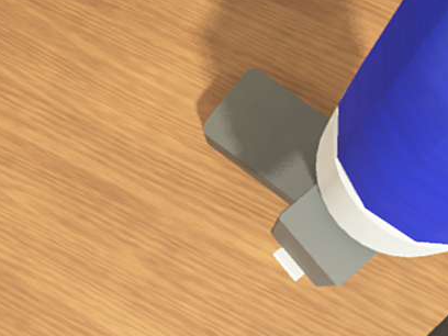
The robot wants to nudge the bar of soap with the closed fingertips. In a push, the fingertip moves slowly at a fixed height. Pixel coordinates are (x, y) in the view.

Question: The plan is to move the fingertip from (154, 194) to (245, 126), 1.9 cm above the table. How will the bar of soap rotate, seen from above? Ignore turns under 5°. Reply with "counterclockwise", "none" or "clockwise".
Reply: clockwise
